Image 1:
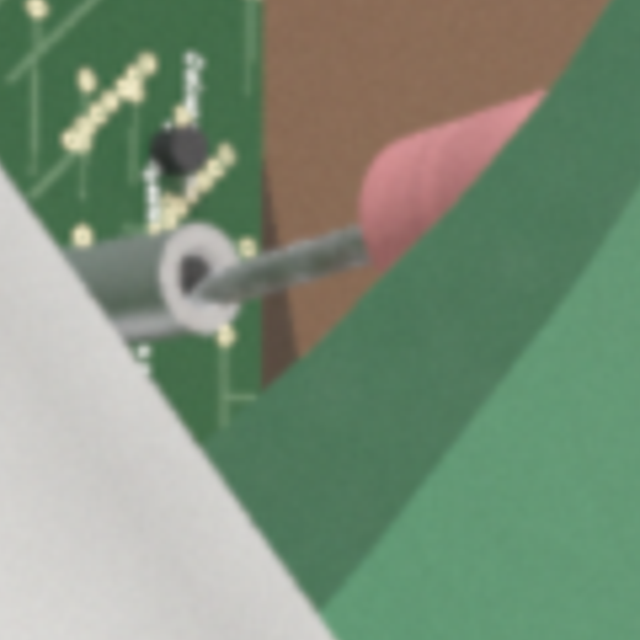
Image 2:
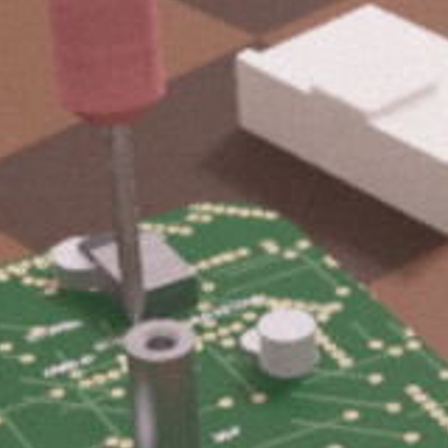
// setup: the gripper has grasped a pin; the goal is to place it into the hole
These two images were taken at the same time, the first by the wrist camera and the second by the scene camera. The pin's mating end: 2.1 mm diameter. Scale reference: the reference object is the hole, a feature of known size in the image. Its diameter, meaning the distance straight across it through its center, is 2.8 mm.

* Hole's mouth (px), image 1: (202, 278)
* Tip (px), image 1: (191, 297)
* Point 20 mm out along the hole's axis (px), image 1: (464, 232)
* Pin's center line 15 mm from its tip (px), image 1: (352, 247)
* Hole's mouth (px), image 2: (159, 339)
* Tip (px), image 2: (136, 327)
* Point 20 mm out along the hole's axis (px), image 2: (144, 140)
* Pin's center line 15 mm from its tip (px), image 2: (119, 167)
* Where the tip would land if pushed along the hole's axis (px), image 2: (137, 335)
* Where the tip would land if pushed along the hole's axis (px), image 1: (180, 299)

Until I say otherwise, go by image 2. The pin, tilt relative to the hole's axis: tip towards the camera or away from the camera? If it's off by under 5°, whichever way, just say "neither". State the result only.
Towards

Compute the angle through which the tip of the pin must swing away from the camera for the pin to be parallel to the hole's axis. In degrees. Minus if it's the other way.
+9.2

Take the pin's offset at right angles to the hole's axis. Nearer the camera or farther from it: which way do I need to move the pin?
Nearer the camera.

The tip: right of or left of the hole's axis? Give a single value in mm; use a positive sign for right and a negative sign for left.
-2

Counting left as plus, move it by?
-2 mm

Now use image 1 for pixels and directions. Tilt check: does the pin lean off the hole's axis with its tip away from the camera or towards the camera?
Away
